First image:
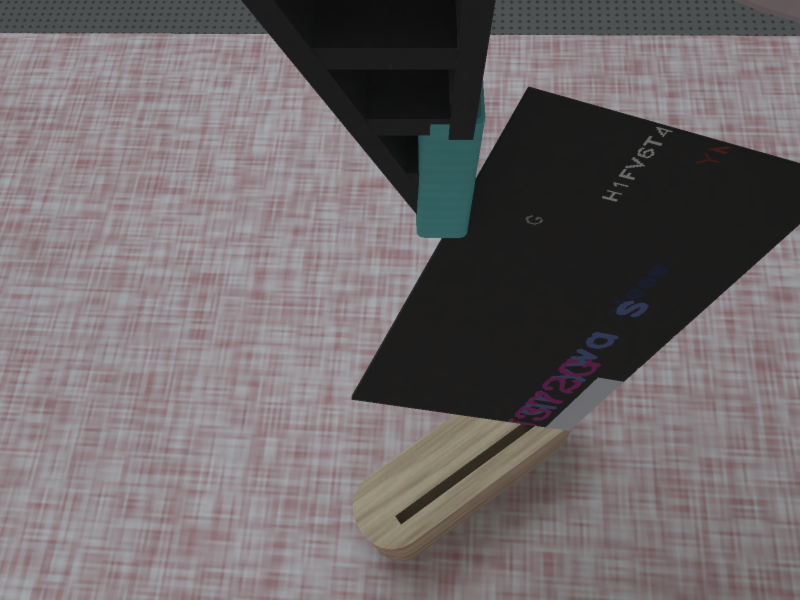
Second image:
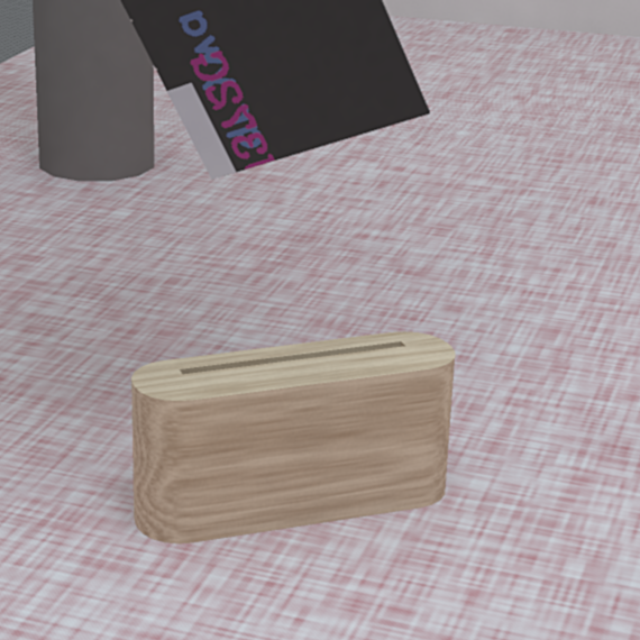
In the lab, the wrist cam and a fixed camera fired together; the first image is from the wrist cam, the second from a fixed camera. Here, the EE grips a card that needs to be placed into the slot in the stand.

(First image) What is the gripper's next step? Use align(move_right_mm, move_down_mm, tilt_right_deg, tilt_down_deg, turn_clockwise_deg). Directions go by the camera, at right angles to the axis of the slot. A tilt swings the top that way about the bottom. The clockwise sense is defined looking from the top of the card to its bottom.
align(4.1, 0.2, -22, 12, -35)
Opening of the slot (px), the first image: (476, 462)
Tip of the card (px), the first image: (464, 414)
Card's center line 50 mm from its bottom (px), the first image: (573, 285)
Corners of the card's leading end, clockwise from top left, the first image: (357, 397), (563, 427), (563, 430), (357, 401)
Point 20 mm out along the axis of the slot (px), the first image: (478, 447)
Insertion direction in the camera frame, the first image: [0.07, 0.41, 0.91]
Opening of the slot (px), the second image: (294, 357)
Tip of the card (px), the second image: (317, 147)
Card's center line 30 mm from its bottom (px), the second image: (262, 29)
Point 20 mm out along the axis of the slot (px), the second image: (296, 278)
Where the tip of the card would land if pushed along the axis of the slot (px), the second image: (310, 360)
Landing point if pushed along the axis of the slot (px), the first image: (462, 462)

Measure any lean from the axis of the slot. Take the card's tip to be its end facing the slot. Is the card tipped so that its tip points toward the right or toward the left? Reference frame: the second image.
Its tip points toward the right.
